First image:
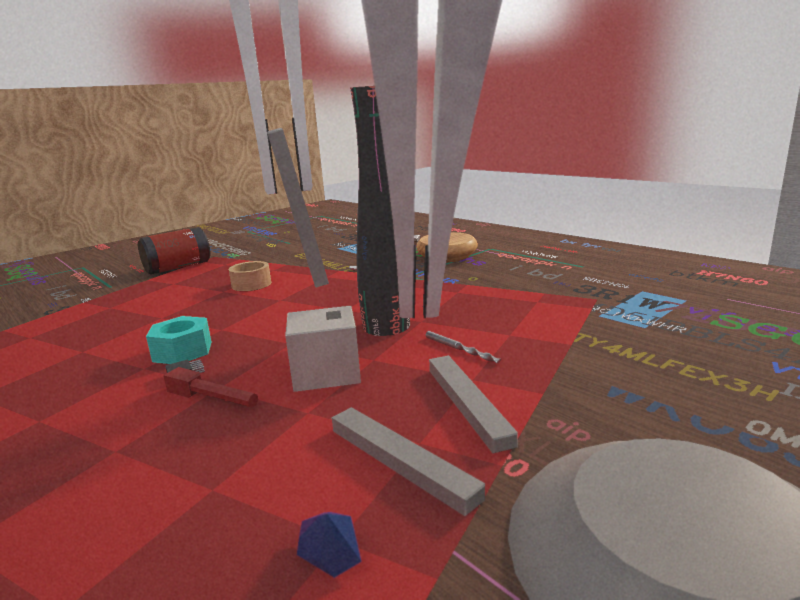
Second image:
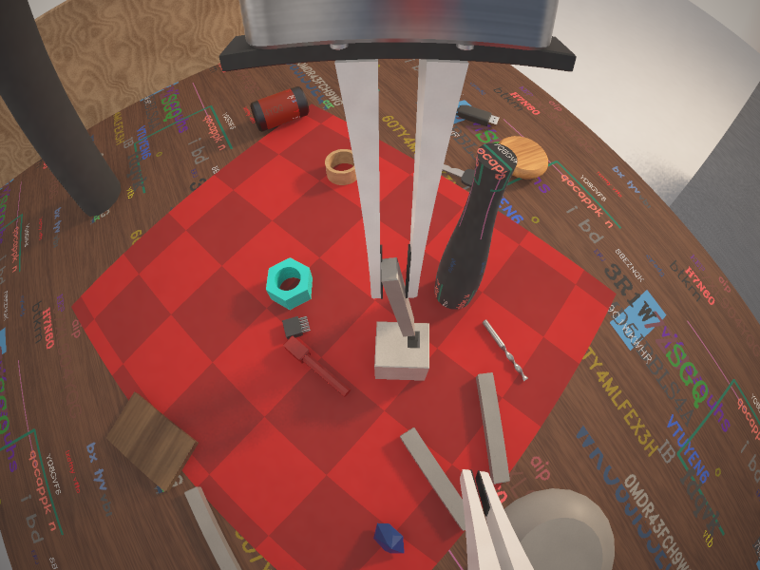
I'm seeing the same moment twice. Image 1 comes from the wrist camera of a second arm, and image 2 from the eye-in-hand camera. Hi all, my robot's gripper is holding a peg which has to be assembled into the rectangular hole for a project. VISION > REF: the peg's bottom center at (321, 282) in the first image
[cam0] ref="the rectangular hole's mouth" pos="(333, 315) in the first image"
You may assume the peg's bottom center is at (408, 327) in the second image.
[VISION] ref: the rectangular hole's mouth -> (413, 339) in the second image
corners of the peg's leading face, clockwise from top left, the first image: (314, 281), (326, 277), (328, 284), (316, 287)
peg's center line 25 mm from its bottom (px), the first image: (307, 237)
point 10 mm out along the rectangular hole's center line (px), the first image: (331, 297)
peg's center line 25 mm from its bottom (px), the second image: (403, 313)
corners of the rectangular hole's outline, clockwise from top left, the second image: (407, 330), (419, 331), (419, 348), (407, 347)
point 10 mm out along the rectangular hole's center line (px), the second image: (414, 334)
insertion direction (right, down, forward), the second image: [0.01, 0.46, 0.89]
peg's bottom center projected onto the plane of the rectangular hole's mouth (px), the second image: (407, 338)
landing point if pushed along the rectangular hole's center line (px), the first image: (325, 315)
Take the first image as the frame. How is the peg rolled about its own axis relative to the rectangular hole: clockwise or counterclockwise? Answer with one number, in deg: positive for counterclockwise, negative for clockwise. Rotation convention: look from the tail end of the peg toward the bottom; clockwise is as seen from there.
+4
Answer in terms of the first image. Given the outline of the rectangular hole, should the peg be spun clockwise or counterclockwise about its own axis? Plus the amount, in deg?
4 degrees clockwise
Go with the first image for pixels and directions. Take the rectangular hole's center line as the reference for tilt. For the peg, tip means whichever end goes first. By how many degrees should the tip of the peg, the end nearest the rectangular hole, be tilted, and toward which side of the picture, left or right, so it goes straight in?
10° to the left
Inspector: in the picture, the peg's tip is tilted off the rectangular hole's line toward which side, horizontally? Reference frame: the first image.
Right
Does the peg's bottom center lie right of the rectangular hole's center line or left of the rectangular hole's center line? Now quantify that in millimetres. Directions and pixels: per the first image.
4.4 mm left
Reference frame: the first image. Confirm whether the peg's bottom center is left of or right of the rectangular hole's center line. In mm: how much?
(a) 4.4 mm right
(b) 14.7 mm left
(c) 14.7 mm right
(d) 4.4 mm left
d
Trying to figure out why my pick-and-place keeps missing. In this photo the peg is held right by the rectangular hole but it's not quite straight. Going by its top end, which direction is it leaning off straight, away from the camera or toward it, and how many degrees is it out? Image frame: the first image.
Toward the camera, 2°
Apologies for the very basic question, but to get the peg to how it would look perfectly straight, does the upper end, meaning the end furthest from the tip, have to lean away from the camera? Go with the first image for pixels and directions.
Yes
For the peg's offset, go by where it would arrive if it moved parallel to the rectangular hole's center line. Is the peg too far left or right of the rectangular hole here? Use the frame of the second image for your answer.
left
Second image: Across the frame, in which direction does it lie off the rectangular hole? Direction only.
left
